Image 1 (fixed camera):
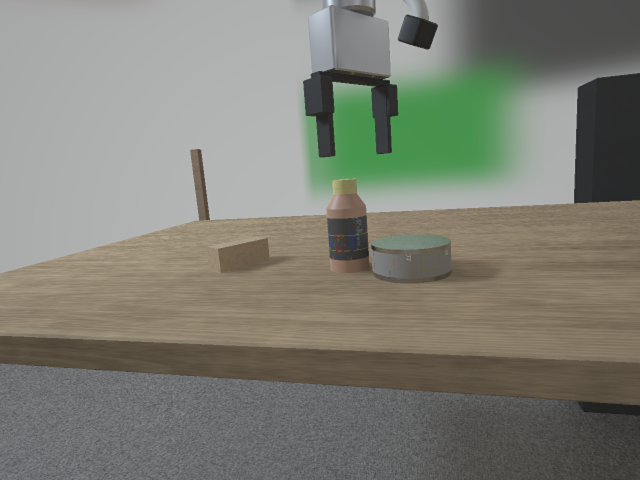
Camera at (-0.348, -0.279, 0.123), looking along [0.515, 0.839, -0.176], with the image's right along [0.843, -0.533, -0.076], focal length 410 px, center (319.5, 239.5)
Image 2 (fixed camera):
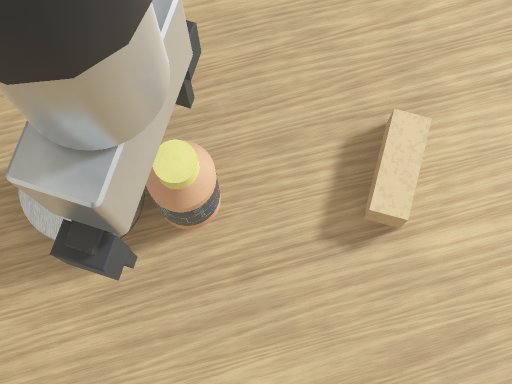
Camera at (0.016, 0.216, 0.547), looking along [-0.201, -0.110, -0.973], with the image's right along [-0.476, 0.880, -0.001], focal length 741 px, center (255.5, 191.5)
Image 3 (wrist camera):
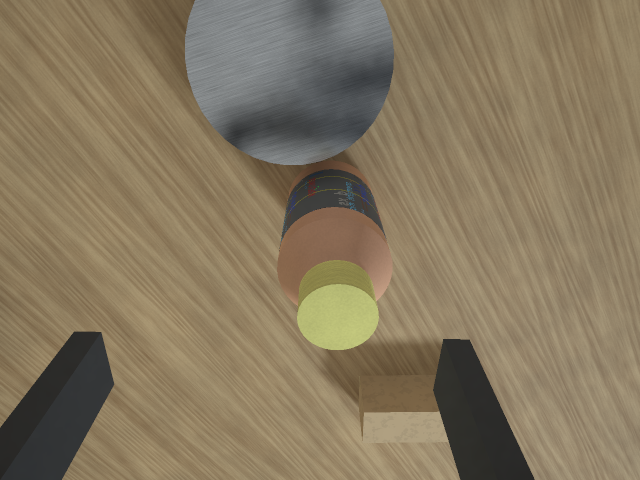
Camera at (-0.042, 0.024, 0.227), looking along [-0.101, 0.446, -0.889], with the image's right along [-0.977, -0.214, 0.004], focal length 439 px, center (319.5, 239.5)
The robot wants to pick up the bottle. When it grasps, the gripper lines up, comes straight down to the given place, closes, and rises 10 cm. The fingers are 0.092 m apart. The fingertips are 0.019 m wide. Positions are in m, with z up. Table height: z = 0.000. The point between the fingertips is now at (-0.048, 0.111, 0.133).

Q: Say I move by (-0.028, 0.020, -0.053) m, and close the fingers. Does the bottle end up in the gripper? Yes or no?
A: No
